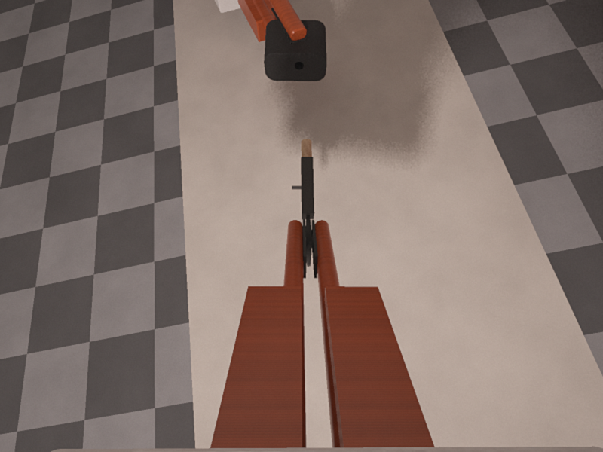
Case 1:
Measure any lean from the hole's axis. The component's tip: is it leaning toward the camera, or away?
toward
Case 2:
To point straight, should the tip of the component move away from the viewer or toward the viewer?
away
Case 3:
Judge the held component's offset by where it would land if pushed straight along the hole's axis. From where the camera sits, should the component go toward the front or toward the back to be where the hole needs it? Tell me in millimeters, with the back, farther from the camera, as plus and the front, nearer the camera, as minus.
+8.5 mm
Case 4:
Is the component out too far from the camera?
No
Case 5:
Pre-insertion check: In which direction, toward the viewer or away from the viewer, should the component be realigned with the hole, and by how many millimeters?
Away from the viewer, 8.5 mm
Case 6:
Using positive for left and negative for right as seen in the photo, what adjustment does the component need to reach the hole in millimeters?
+4.5 mm
